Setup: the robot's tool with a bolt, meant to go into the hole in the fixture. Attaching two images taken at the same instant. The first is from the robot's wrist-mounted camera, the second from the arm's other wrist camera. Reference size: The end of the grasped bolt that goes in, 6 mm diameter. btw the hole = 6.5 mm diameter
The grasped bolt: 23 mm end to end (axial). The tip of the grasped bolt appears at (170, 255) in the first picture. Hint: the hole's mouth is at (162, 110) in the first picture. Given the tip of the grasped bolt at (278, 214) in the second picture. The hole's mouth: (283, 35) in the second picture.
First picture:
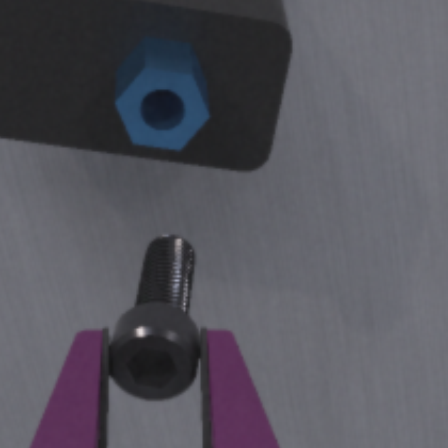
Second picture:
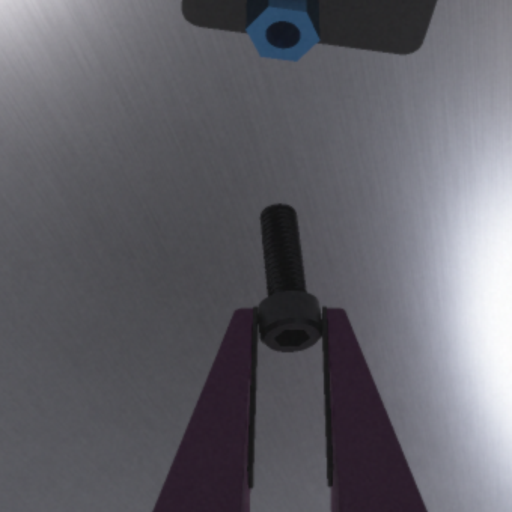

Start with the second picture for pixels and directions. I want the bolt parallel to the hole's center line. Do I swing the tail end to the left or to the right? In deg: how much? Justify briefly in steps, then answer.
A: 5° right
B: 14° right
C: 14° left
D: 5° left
Tip at (278, 214)
20 mm back along its center line: (290, 320)
If it were straight, that would be at (277, 321)
The difference has a component of 12.6 px to the right
At about 6.84 px/mm, that's 12.6 / 6.84 = 1.8 mm
Its tail end leans asin(1.8 / 20) = 5° that way, so its tip points to the left
So: D
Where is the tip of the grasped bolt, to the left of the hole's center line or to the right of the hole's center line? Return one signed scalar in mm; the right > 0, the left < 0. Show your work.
Tip at (278, 214), hole at (283, 35)
Gap along the axis ≈ 41.8 mm
Pushed straight in, it lands at (279, 35)
Its miss has a component of 3.6 px to the left
Scale that way ≈ 5.48 px/mm
Offset = 3.6 / 5.48 = 0.7 mm
So: -0.7
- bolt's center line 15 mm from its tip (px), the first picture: (159, 325)
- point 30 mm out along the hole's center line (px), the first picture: (164, 208)
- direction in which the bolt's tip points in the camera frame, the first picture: [0.00, -0.53, 0.85]
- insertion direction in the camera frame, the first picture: [-0.09, -0.53, 0.84]
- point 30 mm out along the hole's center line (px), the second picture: (282, 157)
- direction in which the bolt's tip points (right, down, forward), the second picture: [-0.15, -0.82, 0.55]
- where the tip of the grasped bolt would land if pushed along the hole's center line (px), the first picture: (167, 108)
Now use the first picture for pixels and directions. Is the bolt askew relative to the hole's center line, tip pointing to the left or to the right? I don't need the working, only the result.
right
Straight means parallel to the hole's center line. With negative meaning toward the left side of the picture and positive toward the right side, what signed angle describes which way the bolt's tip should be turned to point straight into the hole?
-5°
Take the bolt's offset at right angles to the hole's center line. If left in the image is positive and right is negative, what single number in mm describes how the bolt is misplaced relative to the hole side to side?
-0.7 mm
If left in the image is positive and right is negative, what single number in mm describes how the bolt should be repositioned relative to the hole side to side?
+0.7 mm
